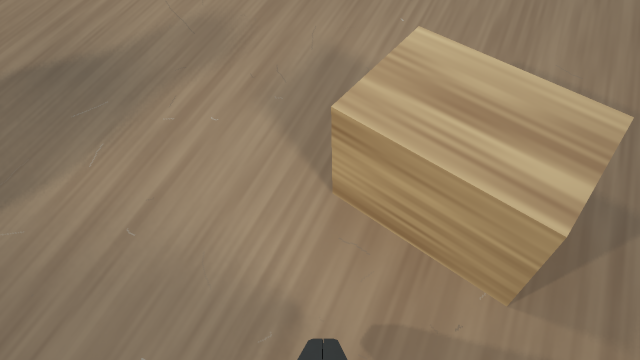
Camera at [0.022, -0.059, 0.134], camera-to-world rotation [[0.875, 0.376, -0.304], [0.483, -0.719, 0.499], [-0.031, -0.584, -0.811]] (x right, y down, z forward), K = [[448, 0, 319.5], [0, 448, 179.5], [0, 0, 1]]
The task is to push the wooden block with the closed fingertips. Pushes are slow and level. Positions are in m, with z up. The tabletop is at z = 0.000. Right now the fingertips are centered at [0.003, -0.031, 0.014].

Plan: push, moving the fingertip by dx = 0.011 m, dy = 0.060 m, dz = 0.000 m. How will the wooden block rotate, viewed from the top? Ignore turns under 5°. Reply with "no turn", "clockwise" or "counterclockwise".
no turn
